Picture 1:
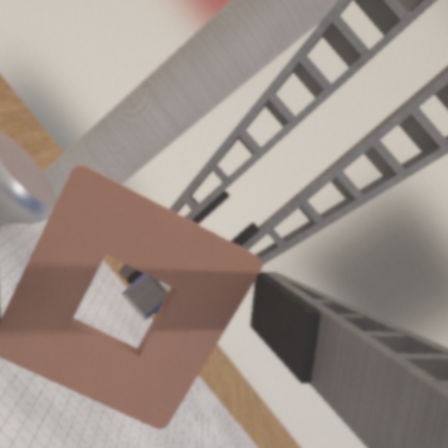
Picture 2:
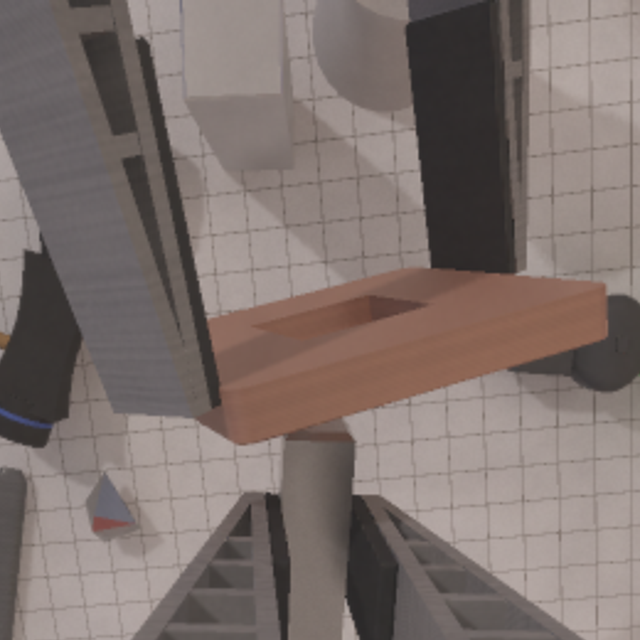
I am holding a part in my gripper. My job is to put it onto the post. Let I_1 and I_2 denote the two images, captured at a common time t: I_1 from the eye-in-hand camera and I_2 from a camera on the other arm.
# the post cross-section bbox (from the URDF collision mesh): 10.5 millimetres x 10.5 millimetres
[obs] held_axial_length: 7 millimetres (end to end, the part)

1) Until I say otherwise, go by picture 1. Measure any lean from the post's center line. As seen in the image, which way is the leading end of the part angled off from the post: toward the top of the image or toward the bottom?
top
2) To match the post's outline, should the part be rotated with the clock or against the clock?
with
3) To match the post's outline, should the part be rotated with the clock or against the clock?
with
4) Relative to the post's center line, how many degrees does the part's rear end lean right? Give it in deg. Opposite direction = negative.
9
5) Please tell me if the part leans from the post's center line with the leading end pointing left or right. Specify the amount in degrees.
left, 9°
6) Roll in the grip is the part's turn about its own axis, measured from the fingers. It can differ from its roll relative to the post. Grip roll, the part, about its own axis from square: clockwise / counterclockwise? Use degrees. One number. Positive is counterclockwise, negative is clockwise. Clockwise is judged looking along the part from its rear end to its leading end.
-26
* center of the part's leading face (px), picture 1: [121, 300]
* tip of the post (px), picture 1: [146, 295]
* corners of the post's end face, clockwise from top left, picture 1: [126, 294], [147, 275], [167, 297], [145, 316]
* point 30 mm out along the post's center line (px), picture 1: [138, 309]
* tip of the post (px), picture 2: [318, 424]
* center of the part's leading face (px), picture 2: [345, 362]
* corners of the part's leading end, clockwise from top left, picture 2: [130, 382], [413, 305], [616, 336], [239, 449]
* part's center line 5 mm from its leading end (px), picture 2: [340, 328]
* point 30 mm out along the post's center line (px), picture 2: [330, 208]
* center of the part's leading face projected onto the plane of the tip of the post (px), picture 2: [341, 417]
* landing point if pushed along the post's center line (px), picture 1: [124, 296]
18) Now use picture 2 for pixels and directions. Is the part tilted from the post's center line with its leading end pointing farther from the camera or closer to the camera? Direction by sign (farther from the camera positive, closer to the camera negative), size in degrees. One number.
3
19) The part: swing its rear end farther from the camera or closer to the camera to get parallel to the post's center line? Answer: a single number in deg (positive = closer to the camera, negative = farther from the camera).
-3
